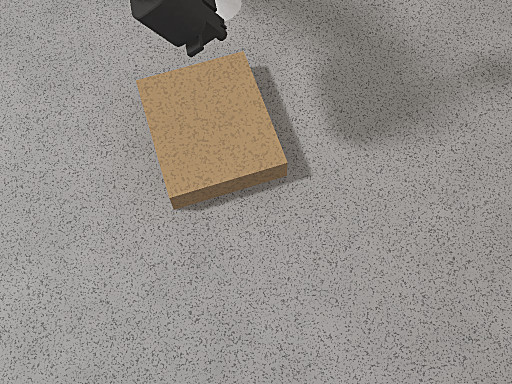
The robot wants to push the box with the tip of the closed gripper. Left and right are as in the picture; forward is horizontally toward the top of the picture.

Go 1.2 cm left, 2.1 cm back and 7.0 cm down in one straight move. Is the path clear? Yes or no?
Yes
